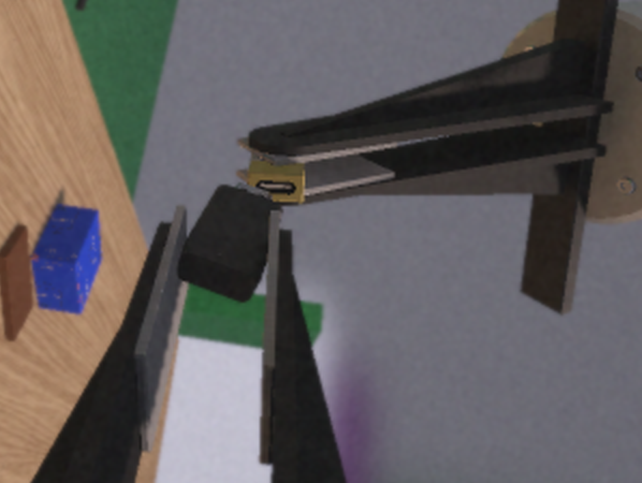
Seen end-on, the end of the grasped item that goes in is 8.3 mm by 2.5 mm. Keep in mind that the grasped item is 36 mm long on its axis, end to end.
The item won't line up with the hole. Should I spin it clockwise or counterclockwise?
Spin it 13.9° counterclockwise.

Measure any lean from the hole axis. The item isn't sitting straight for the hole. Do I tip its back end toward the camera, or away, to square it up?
Toward

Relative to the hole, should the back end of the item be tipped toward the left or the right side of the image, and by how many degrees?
Toward the right side, 7.2 degrees

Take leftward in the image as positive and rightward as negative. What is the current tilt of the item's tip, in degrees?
-7.2°

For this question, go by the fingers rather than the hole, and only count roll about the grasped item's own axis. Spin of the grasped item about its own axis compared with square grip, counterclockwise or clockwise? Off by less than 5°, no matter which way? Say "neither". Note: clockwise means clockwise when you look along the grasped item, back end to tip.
clockwise

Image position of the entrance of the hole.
(275, 187)

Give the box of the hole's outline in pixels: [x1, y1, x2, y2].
[255, 180, 295, 194]

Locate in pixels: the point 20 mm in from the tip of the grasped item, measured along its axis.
(235, 233)

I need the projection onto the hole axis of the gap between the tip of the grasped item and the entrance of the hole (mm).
3.4 mm

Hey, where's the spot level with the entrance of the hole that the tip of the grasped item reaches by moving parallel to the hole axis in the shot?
(254, 186)
